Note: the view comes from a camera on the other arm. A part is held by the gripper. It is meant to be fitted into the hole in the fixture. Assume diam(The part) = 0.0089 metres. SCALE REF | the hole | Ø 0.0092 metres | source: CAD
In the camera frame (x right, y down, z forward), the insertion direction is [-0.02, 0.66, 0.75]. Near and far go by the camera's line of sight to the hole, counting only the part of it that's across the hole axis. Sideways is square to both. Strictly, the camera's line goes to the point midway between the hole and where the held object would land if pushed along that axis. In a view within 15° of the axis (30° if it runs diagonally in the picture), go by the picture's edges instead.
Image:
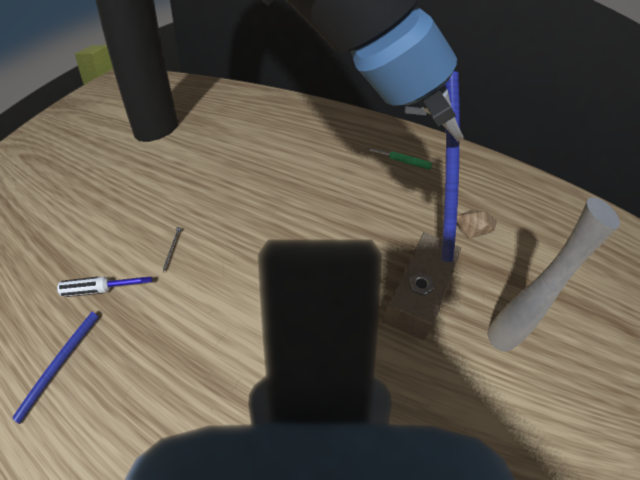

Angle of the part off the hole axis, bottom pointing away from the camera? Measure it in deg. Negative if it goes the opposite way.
-22
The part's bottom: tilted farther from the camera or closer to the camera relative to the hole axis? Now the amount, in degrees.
Closer, 22 degrees
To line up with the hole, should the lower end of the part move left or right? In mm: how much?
Left, 10 mm
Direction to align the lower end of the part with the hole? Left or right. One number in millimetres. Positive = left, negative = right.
+10
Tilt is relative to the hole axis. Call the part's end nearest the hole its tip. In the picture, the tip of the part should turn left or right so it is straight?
left
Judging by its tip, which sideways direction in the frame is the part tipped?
Right
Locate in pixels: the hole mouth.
(421, 282)
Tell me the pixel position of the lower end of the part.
(447, 259)
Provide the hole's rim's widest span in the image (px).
12 px
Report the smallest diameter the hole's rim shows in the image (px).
10 px
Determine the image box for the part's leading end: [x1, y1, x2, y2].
[441, 256, 453, 262]
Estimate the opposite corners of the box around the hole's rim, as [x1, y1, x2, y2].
[416, 277, 427, 287]
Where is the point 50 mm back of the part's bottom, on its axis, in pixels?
(451, 188)
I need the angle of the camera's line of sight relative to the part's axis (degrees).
66 degrees
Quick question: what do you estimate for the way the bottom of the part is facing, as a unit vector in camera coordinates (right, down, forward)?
[0.07, 0.93, 0.36]
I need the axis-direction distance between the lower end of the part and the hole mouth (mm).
31 mm
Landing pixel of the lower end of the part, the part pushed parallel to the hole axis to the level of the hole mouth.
(435, 284)
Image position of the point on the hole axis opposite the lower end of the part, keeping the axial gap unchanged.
(433, 256)
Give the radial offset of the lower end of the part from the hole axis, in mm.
10 mm
